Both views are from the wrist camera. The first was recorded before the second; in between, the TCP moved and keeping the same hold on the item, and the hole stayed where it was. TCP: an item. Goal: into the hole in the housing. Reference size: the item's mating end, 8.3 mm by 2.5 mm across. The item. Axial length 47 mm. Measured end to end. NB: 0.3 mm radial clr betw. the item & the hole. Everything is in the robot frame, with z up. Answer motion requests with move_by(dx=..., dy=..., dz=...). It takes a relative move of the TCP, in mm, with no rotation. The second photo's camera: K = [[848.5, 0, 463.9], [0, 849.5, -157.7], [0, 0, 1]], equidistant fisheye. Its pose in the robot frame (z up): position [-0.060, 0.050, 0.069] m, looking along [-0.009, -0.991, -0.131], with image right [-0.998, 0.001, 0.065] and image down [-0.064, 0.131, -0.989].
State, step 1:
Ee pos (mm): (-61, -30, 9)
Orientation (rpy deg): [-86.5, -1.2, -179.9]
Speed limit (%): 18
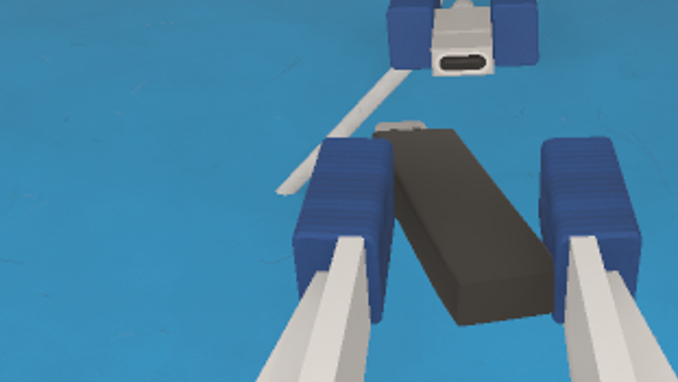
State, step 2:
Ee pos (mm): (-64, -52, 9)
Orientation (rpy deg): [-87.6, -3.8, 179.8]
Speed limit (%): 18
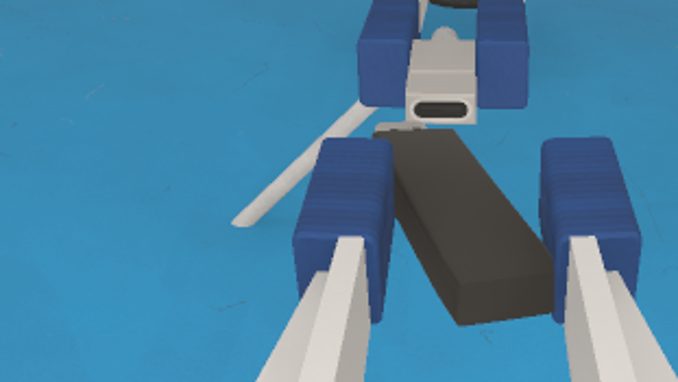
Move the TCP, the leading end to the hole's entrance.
move_by(dx=-6, dy=-4, dz=2)
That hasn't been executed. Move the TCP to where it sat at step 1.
move_by(dx=3, dy=22, dz=0)
